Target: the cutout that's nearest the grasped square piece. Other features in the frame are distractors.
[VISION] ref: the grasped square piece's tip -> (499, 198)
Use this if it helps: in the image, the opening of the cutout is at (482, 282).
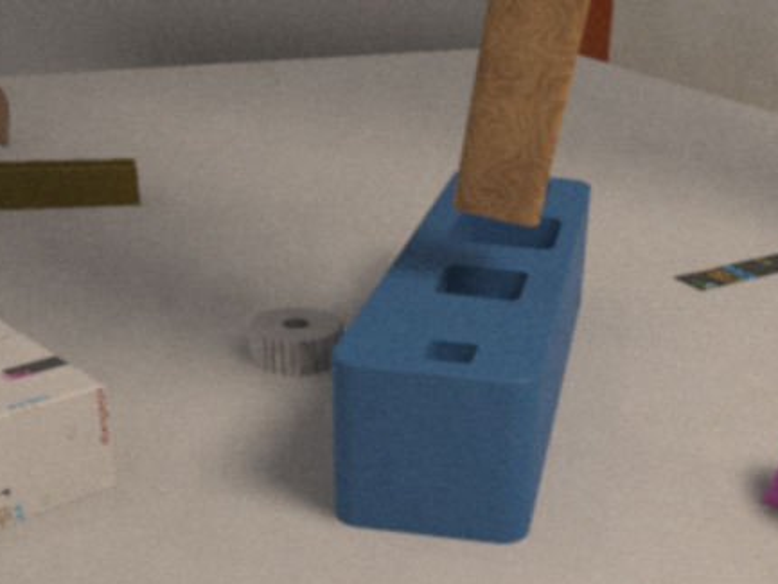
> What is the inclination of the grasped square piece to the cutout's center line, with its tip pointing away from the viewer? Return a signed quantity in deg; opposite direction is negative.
11
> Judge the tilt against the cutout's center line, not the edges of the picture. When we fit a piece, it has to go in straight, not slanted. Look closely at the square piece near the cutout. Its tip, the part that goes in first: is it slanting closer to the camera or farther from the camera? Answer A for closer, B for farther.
B
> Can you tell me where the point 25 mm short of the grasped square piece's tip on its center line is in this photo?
(516, 112)
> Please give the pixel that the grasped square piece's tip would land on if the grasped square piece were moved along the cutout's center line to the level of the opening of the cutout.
(495, 278)
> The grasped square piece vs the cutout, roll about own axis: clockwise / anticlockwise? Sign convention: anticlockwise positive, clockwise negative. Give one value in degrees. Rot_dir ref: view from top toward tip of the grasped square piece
3
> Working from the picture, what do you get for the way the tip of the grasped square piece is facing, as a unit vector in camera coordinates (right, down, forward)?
[-0.21, 0.76, 0.61]
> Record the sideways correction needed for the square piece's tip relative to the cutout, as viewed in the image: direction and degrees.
Right, 8°
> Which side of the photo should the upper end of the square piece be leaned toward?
The left.
